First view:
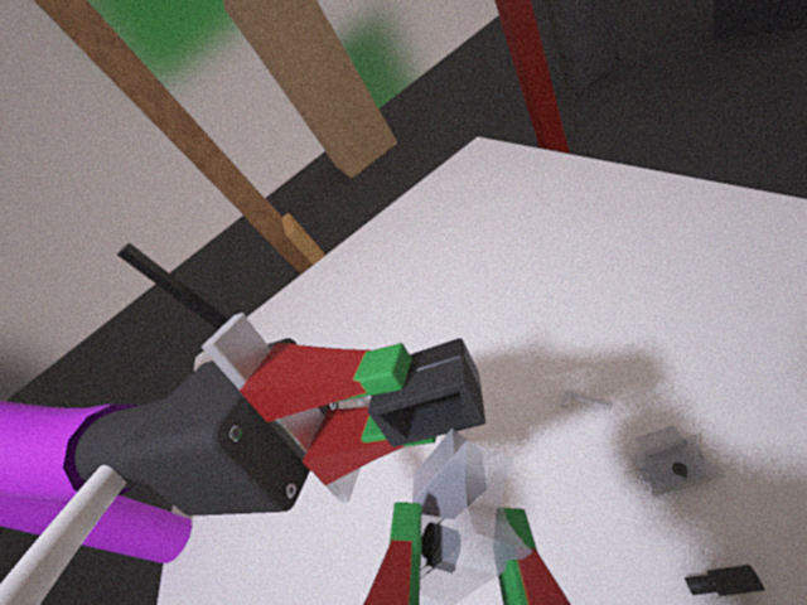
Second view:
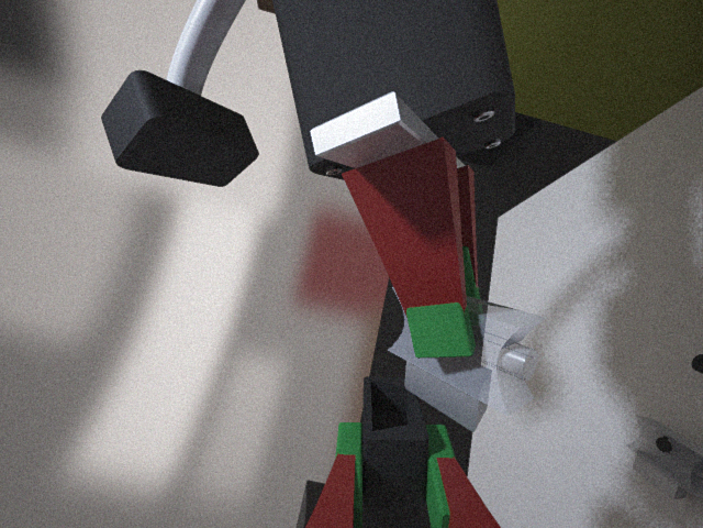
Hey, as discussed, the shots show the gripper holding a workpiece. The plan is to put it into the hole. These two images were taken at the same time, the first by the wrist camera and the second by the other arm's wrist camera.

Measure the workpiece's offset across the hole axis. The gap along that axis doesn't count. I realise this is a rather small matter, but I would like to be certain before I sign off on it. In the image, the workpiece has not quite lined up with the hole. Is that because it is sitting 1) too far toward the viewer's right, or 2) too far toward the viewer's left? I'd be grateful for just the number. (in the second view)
1
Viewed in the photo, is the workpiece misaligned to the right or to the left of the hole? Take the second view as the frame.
Right
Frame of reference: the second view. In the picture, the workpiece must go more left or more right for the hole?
More left
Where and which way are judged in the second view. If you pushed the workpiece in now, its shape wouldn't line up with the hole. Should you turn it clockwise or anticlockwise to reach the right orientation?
Turn it clockwise.
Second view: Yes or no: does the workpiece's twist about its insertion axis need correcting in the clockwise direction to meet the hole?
Yes
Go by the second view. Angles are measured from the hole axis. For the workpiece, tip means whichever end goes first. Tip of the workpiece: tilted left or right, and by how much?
Left by 2°
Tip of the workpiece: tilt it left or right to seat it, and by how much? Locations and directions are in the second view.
Right by 2°
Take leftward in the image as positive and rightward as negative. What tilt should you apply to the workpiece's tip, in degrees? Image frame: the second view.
-2°
